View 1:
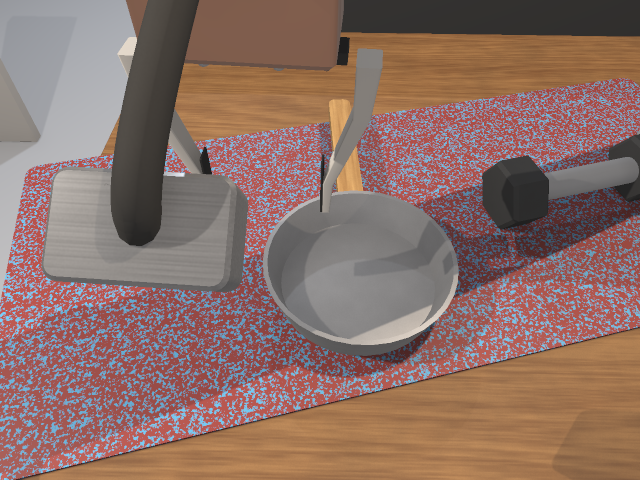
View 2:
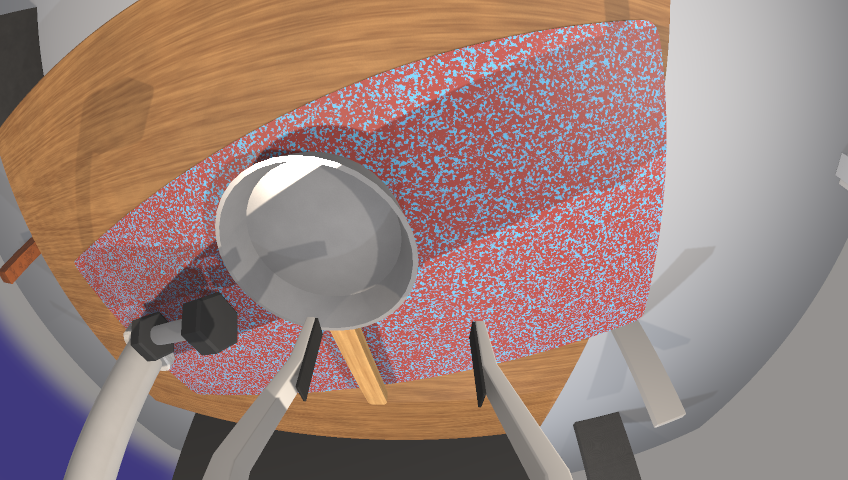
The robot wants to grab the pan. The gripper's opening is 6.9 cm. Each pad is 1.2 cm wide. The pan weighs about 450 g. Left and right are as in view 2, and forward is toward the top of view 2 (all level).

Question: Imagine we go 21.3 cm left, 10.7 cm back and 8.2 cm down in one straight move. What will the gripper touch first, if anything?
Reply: The dumbbell
